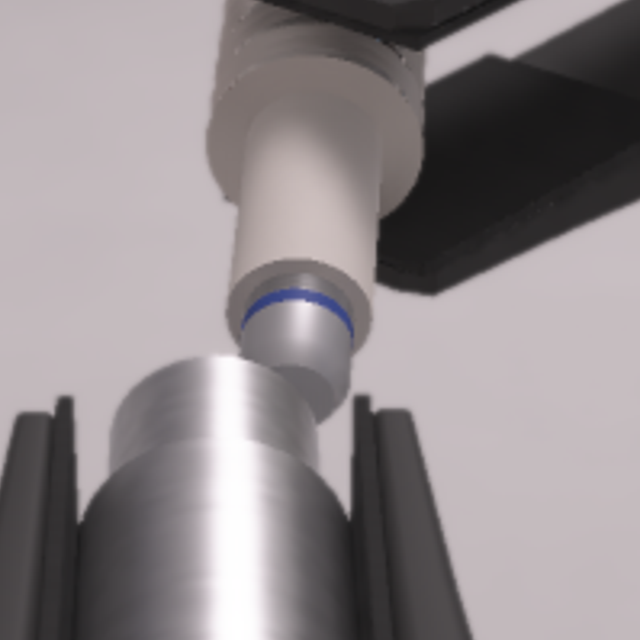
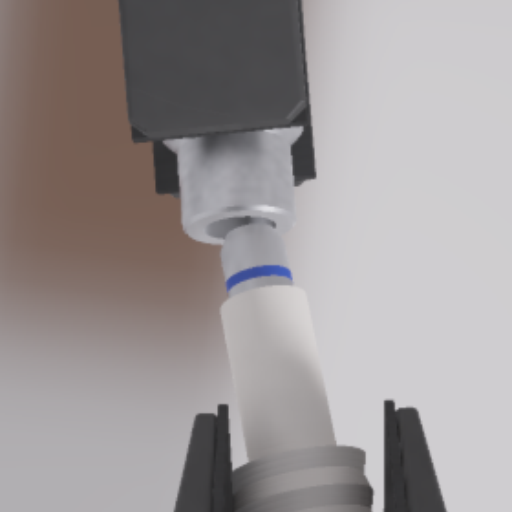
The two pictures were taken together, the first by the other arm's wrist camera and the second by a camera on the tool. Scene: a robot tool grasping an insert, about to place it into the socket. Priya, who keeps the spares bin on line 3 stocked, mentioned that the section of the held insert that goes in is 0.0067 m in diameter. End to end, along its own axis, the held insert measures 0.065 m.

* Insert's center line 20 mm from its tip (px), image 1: (309, 195)
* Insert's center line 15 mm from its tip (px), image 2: (276, 371)
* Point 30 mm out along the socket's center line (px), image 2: (262, 508)
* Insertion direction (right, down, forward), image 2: [-0.09, -0.98, 0.18]
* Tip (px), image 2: (249, 234)
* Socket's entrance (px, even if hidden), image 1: (213, 439)
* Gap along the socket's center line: 2.3 mm
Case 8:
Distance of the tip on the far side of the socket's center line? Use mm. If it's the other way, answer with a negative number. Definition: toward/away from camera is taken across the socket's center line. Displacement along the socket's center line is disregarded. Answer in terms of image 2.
-4.6
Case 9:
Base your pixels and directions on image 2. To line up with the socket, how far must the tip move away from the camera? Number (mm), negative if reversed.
4.6
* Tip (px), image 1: (291, 398)
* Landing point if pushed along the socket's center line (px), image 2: (248, 213)
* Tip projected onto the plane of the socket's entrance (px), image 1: (292, 420)
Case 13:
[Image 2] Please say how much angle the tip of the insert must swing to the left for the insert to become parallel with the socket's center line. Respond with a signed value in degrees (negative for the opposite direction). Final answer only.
-6
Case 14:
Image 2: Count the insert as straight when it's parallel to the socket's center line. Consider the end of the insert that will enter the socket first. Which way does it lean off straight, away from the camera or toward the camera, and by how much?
Away from the camera, 5°
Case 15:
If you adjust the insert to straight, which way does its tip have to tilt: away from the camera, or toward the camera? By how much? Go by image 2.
Toward the camera, 5 degrees
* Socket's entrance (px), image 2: (240, 228)
